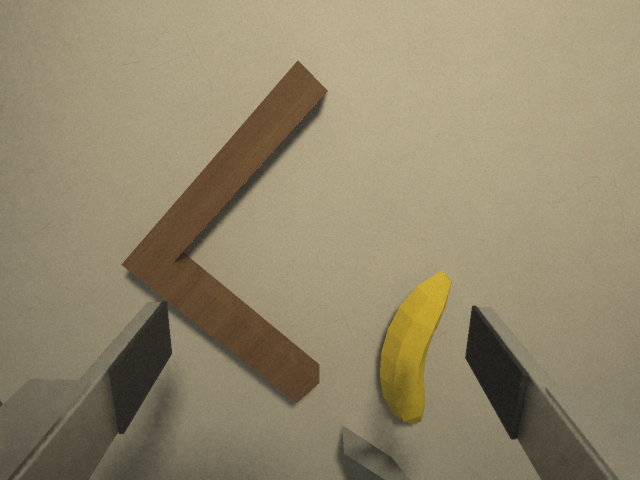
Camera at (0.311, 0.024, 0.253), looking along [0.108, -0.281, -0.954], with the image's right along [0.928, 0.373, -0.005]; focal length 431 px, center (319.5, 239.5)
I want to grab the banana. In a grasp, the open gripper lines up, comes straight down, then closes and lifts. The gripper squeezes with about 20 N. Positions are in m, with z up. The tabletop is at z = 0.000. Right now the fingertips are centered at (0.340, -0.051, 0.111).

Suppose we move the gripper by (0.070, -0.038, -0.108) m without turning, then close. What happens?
It's held firmly, and lifts cleanly.
